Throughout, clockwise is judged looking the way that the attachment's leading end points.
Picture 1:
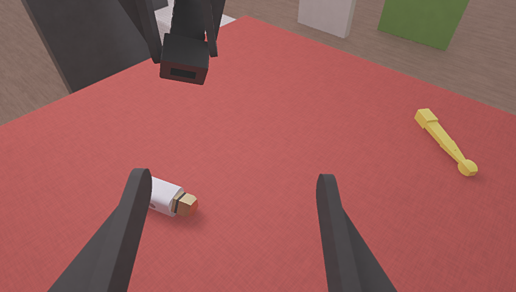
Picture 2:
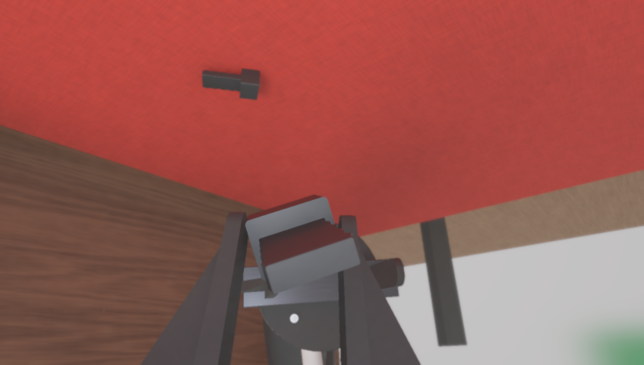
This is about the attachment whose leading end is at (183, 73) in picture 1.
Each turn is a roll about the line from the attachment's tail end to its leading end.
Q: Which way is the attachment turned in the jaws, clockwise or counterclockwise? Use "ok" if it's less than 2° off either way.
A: Counterclockwise
